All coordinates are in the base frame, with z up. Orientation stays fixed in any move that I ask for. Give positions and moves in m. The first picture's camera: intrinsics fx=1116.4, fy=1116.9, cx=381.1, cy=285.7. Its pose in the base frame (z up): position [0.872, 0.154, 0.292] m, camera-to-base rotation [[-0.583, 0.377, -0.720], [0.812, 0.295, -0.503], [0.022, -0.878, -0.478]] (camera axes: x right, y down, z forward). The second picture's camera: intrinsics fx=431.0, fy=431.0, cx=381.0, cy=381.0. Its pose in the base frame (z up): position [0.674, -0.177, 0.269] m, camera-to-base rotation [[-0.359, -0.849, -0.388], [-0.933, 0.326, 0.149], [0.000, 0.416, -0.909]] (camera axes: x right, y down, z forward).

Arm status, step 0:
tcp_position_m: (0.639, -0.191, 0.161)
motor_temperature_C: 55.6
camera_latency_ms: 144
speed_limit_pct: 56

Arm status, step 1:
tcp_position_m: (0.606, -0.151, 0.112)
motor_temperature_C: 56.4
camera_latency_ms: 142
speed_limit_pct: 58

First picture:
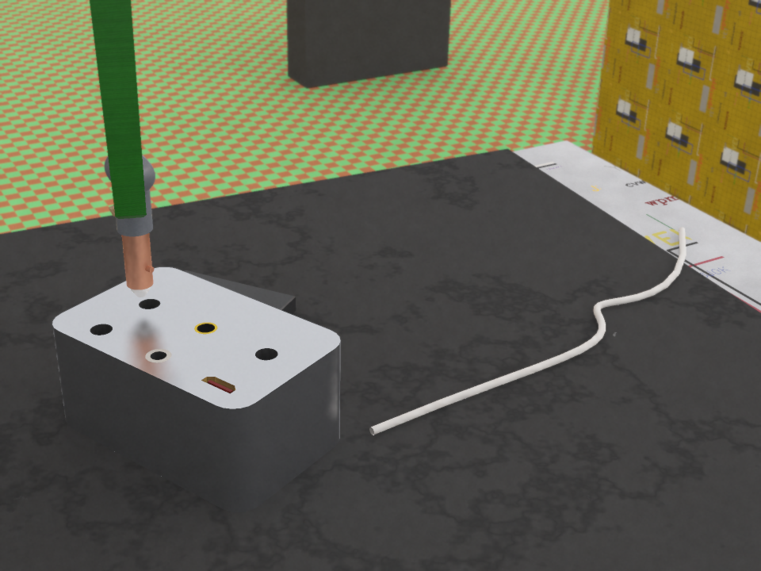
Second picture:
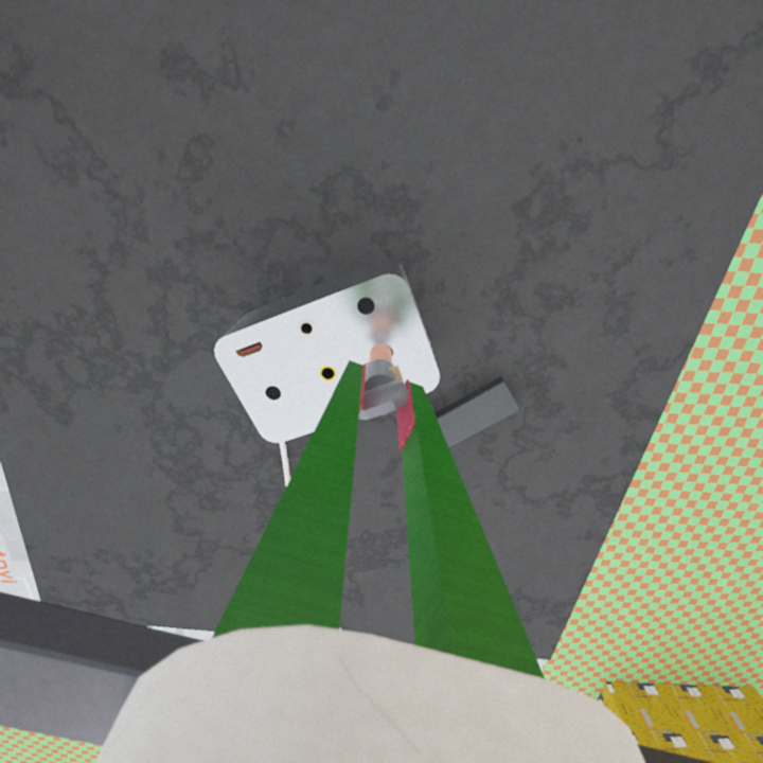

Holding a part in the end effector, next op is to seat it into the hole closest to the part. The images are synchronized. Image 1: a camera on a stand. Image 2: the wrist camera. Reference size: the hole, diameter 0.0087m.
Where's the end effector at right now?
(0.606, -0.151, 0.112)
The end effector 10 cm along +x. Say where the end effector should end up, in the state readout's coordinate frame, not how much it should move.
(0.706, -0.151, 0.112)
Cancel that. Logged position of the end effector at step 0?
(0.639, -0.191, 0.161)
